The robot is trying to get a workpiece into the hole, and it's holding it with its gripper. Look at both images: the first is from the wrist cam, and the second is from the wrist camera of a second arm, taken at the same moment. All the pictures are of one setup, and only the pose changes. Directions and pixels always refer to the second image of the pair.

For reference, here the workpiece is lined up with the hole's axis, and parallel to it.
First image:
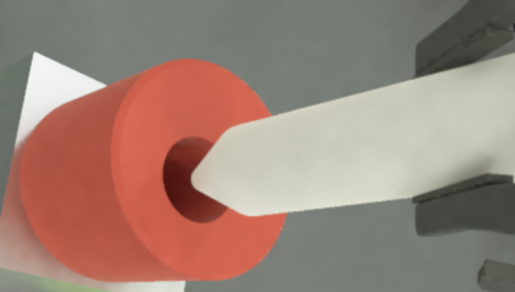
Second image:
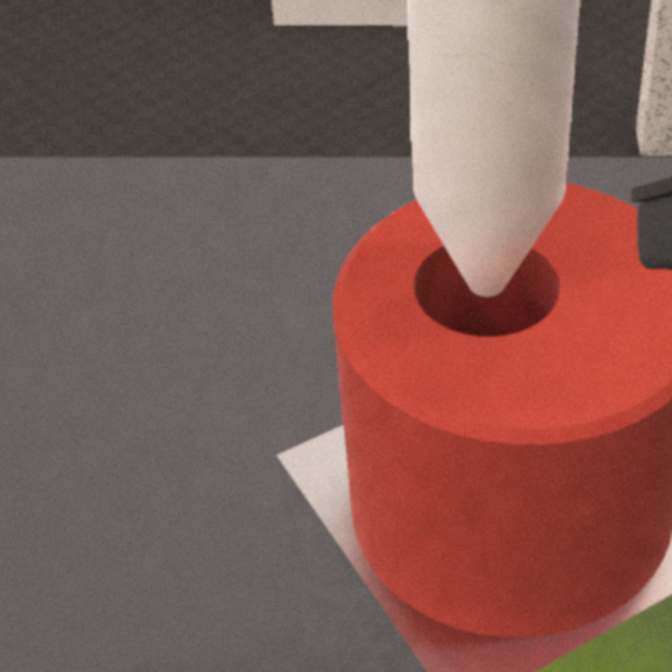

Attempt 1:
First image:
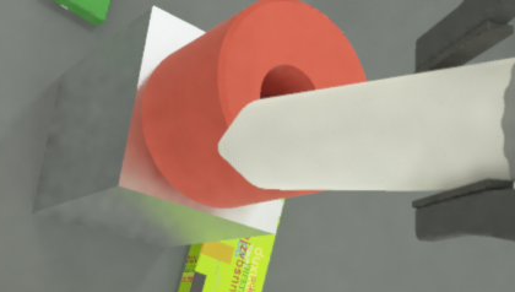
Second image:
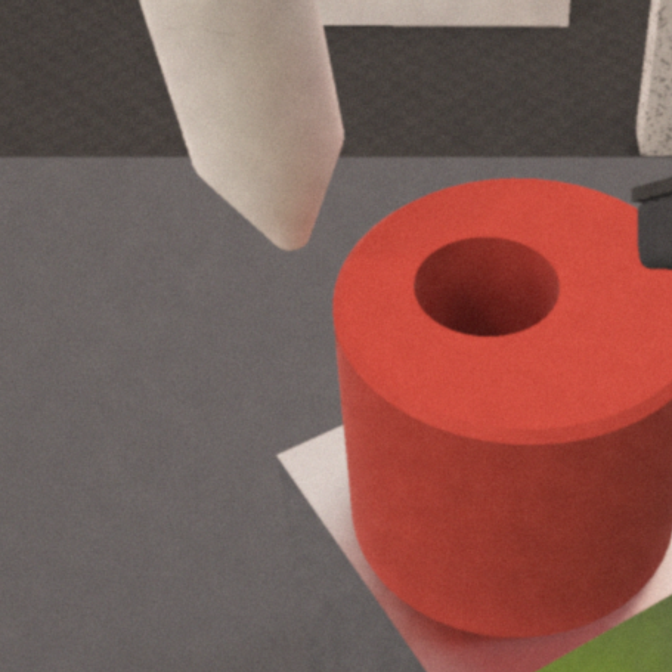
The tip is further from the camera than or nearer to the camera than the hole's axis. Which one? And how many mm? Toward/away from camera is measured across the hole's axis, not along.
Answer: further, 9 mm
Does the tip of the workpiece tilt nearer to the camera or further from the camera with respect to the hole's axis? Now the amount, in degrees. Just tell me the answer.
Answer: further, 5°
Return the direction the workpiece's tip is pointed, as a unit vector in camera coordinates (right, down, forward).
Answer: [0.05, 0.61, 0.79]
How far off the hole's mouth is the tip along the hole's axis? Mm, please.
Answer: 5 mm

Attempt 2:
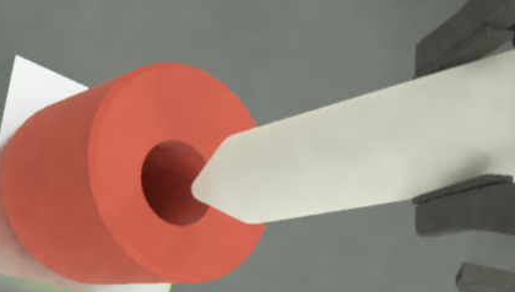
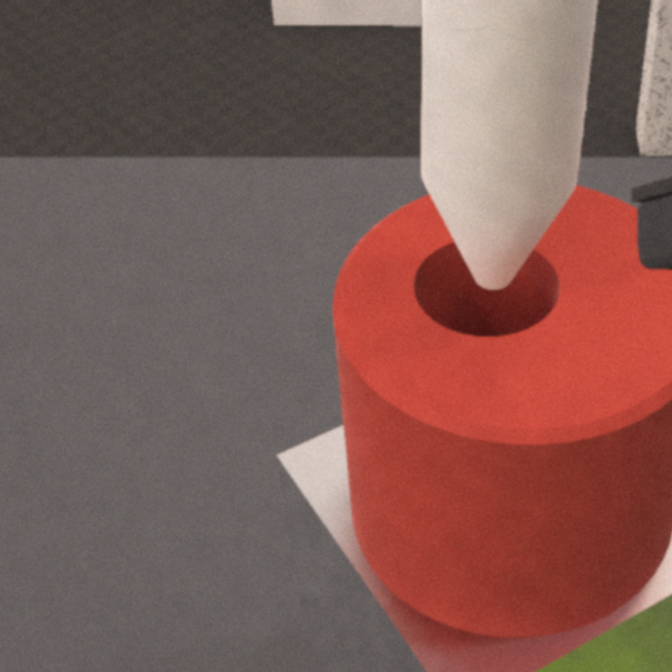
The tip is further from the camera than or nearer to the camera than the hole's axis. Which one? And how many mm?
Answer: nearer, 4 mm
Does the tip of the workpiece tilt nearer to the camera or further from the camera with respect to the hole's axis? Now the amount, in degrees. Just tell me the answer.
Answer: nearer, 1°
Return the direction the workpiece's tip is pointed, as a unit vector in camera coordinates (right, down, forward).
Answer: [-0.05, 0.70, 0.71]
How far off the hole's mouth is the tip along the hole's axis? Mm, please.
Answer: 5 mm

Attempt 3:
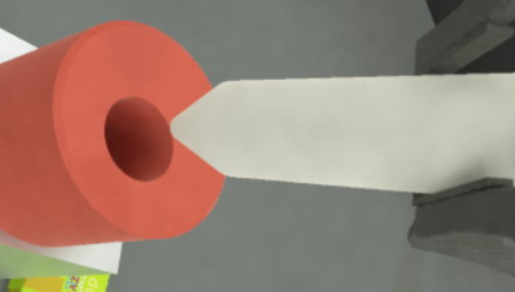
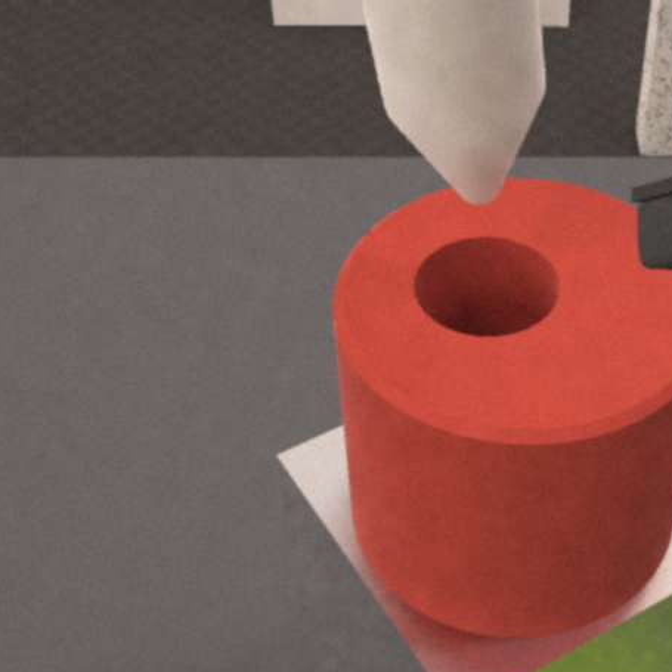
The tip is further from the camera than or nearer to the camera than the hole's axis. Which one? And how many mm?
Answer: further, 2 mm
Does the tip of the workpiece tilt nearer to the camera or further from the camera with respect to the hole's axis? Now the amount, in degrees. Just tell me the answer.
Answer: further, 7°
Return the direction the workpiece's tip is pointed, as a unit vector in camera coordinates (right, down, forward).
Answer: [0.09, 0.59, 0.80]
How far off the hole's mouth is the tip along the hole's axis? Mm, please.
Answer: 18 mm
